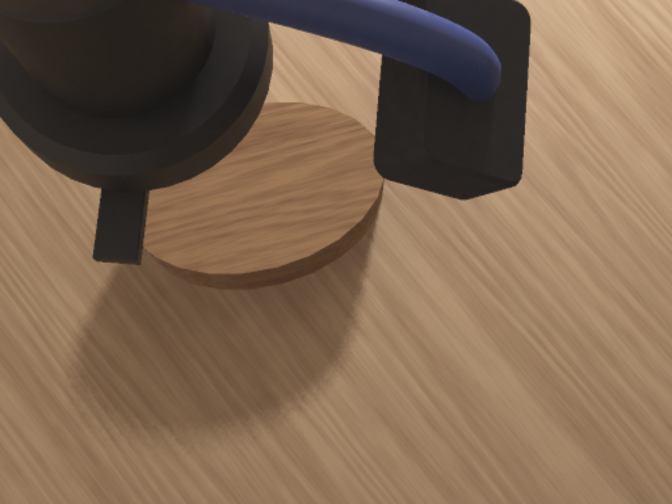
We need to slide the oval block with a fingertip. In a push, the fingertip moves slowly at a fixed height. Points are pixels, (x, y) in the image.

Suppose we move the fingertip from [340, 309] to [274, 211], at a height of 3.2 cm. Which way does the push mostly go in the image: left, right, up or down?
up

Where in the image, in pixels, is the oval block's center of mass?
[259, 198]

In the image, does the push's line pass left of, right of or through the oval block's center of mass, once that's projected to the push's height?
Through it

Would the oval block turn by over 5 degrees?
No
